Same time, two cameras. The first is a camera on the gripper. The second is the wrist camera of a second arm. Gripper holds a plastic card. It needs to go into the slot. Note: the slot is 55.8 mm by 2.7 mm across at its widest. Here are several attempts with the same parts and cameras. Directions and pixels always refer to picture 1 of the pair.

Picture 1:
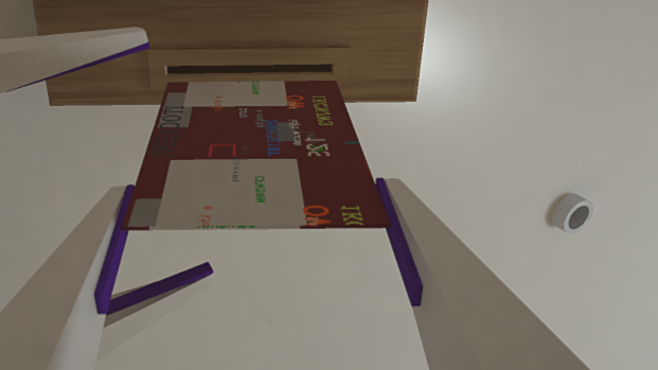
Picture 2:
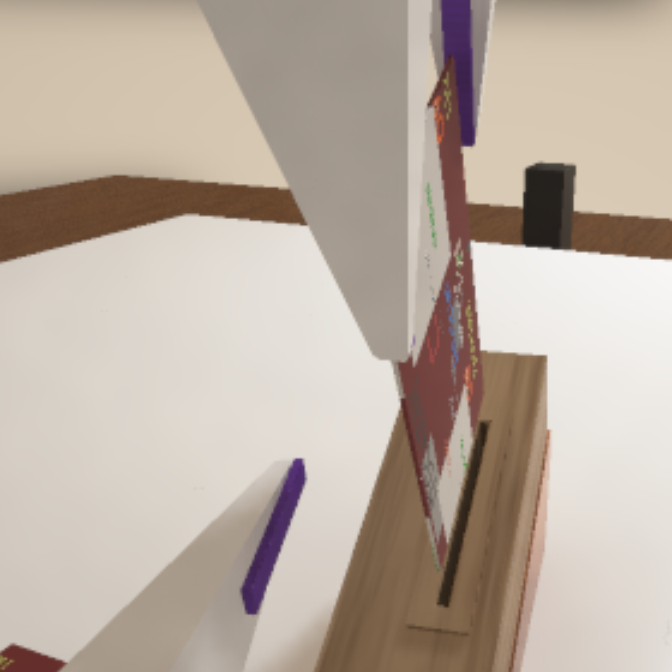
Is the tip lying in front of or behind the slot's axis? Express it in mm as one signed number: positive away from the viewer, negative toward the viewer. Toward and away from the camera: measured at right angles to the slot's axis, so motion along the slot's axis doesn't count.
0.3

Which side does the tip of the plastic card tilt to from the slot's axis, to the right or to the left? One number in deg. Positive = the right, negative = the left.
0
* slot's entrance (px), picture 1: (249,69)
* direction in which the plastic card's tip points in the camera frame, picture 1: [0.00, -0.46, 0.89]

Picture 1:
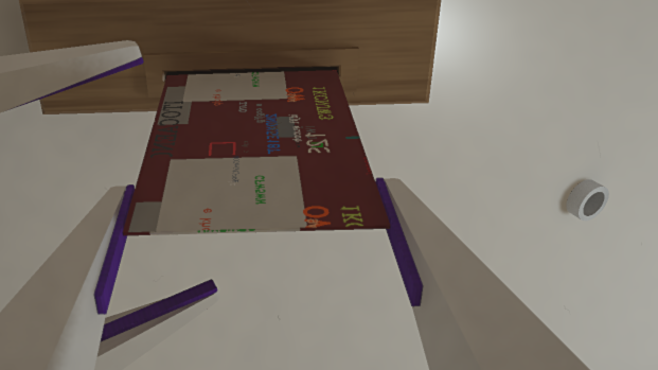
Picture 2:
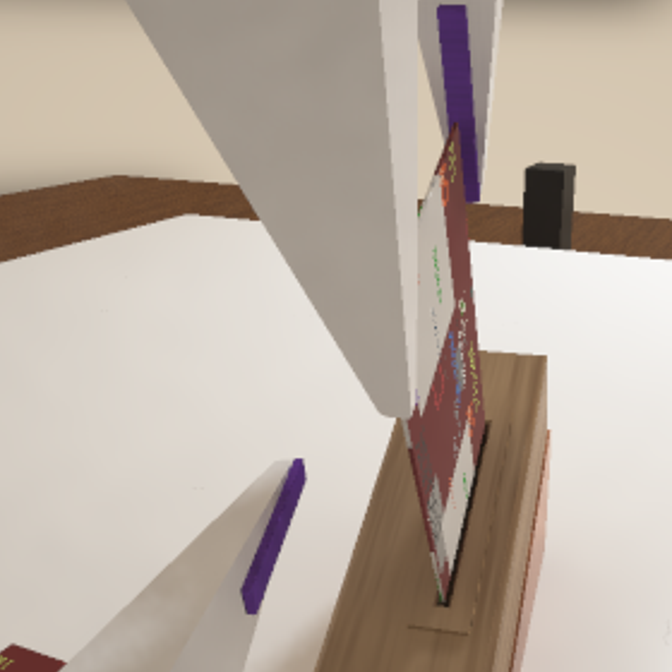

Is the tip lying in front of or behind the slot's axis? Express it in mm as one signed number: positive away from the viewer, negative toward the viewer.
0.0

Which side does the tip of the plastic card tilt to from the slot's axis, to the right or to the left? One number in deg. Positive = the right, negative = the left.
0
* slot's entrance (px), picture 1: (251,73)
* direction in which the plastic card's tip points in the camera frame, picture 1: [0.00, -0.50, 0.87]
